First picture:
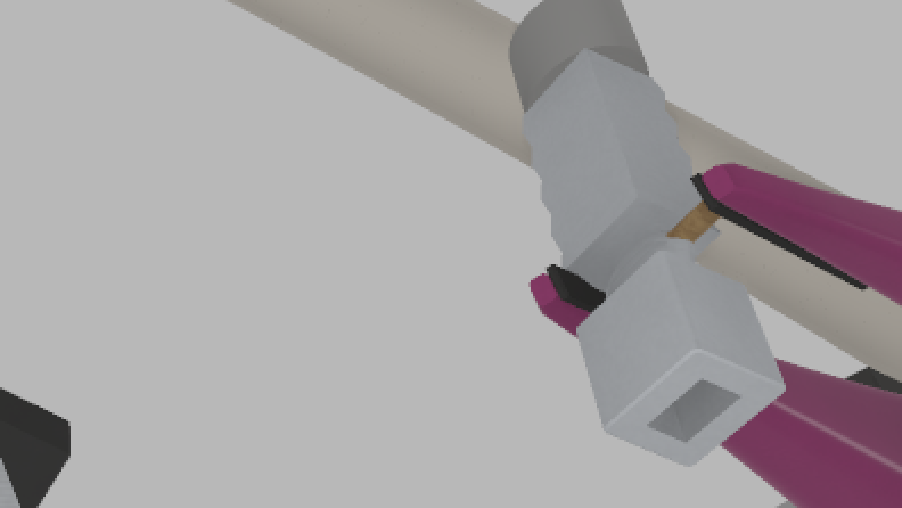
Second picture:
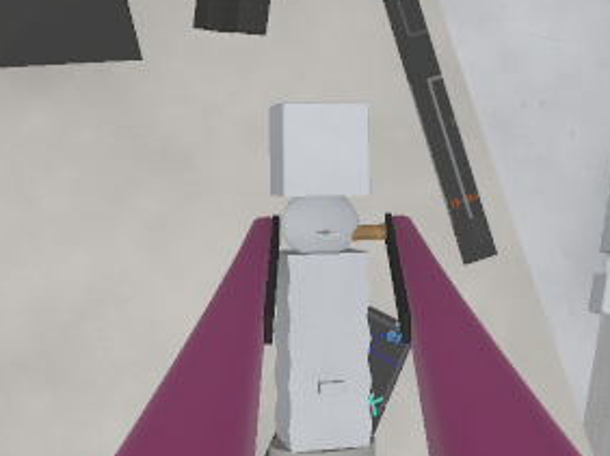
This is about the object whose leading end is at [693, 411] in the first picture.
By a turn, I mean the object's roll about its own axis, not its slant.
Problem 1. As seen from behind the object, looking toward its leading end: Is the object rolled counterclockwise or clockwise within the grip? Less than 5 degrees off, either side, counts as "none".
clockwise
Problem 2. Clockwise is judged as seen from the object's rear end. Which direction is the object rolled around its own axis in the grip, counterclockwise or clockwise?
clockwise
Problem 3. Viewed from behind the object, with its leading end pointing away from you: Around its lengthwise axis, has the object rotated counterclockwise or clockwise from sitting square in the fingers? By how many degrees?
14.6 degrees clockwise
